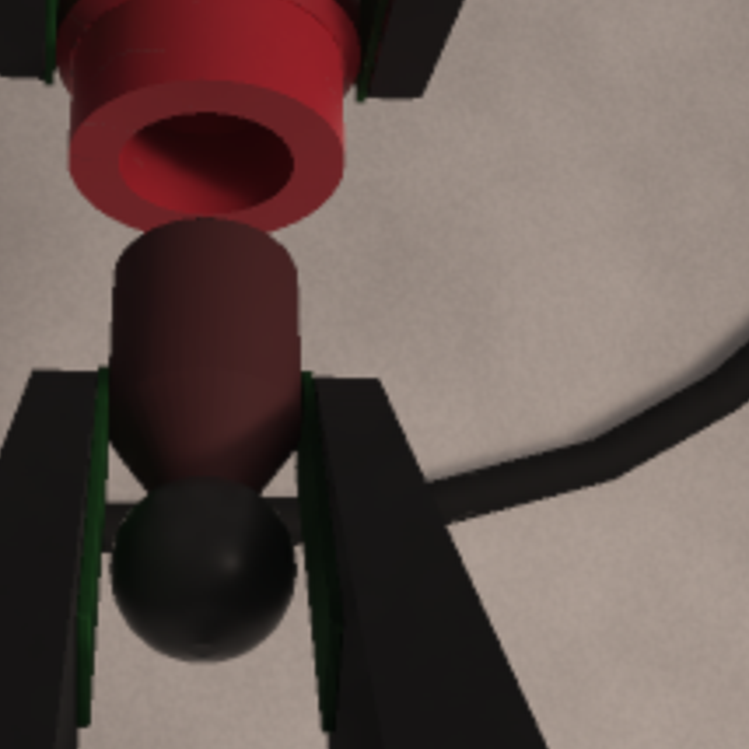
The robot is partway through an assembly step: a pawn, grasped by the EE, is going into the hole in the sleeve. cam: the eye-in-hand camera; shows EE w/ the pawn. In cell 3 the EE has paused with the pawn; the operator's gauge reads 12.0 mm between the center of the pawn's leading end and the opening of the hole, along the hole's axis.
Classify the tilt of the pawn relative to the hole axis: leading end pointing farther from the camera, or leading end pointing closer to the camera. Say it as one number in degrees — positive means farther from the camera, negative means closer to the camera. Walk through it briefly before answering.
Leading end at (205, 276)
30 mm back along its center line: (202, 641)
If it were straight, that would be at (200, 676)
The difference has a component of 28.2 px closer to the camera
At about 5.57 px/mm, that's 28.2 / 5.57 = 5.1 mm
Its tail end leans asin(5.1 / 30) = 10° that way, so its leading end points farther from the camera
So: 10
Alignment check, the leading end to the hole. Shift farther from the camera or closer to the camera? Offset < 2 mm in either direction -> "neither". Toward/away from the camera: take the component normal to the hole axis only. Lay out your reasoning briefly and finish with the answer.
Leading end at (205, 276), hole at (206, 165)
Gap along the axis ≈ 12.0 mm
Pushed straight in, it lands at (207, 140)
Its miss has a component of 24.9 px closer to the camera
Scale that way ≈ 7.75 px/mm
Offset = 24.9 / 7.75 = 3.2 mm
So: farther
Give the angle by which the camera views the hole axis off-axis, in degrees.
55°
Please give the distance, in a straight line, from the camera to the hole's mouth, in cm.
14.1 cm
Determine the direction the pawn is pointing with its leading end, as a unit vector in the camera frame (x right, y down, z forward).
[0.01, -0.77, 0.64]
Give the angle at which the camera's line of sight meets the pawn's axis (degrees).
48°
